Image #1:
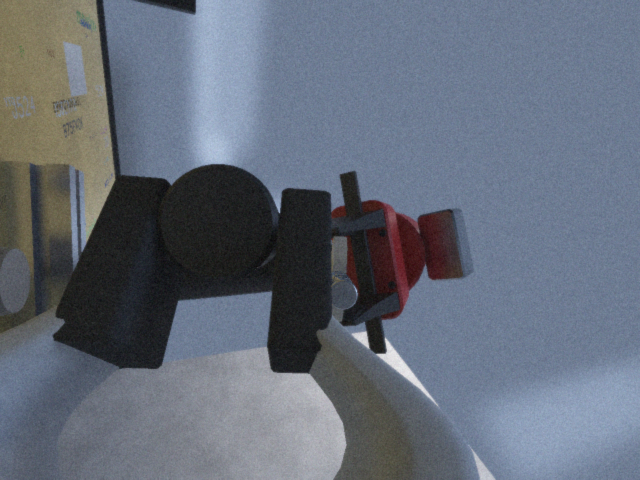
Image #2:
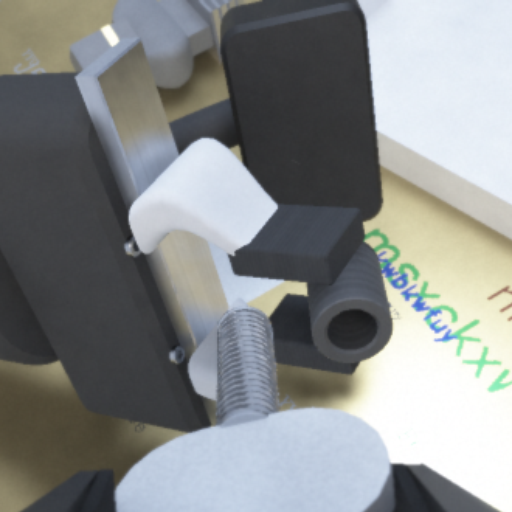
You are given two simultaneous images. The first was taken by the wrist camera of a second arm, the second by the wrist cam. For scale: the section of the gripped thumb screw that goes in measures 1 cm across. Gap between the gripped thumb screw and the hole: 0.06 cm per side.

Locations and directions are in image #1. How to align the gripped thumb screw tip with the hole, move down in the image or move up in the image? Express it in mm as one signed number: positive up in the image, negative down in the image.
19

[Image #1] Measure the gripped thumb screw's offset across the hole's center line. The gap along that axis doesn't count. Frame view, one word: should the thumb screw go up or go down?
up

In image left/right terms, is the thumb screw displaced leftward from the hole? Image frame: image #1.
No

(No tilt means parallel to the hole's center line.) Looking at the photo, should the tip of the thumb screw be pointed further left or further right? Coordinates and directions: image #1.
It should be pointed further right.

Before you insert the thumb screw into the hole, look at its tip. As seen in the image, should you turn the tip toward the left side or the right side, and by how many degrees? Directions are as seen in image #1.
The right side, 5.3 degrees

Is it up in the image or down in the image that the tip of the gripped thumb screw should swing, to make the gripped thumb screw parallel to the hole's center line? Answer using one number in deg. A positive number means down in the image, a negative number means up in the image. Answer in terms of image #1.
-1.6

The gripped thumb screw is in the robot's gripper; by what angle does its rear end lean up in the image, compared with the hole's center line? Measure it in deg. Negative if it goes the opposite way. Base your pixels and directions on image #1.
1.6
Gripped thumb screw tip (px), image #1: [342, 295]
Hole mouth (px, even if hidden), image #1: [243, 231]
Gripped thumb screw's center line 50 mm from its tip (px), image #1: [336, 276]
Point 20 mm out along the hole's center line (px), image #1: [254, 234]
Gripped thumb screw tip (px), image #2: [244, 329]
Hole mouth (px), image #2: [352, 332]
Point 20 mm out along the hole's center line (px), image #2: [362, 390]
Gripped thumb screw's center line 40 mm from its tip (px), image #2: [250, 476]
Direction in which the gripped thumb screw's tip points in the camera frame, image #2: [-0.03, -0.64, 0.77]
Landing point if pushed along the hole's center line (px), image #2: [243, 239]
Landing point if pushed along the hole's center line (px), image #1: [362, 314]

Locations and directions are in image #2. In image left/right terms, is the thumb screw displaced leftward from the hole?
Yes

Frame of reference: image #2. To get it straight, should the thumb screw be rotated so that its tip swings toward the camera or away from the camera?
Toward the camera
